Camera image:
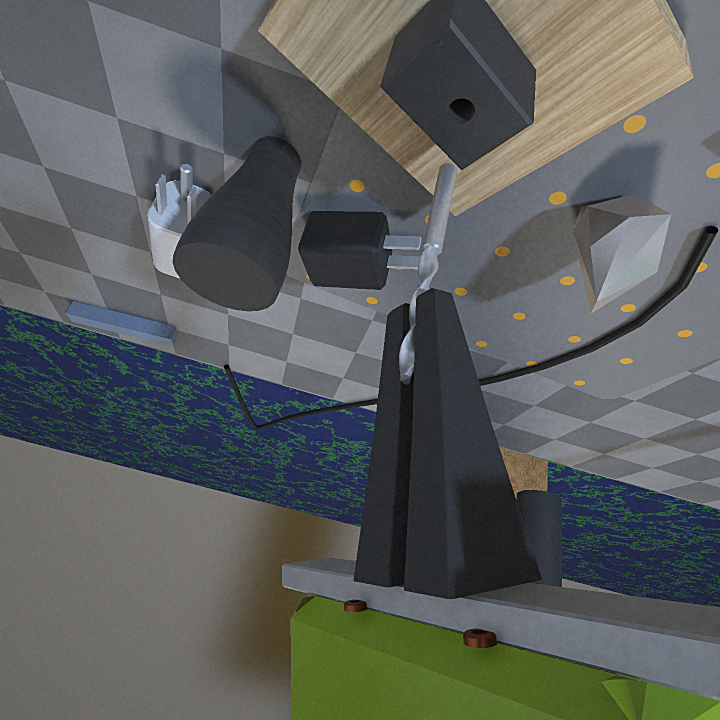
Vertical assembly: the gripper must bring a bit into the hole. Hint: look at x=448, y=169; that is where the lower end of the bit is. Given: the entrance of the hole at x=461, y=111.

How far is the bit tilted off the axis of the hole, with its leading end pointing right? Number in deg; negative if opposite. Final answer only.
+1
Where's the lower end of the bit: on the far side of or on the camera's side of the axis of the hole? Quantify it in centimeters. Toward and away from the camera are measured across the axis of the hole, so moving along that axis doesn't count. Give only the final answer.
far side, 1.2 cm
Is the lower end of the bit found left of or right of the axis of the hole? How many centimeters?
left, 0.1 cm
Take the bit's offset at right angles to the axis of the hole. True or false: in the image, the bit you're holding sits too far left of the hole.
True
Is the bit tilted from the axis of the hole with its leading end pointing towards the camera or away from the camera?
towards
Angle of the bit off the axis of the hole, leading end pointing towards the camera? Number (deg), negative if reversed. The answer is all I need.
+2
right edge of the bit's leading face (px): x=455, y=170
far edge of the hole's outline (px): x=459, y=123
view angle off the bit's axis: 41°
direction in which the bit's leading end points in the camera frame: [0.22, -0.87, 0.44]
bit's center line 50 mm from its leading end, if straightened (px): x=422, y=324
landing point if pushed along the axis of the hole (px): x=451, y=152
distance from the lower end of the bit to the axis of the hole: 1.2 cm
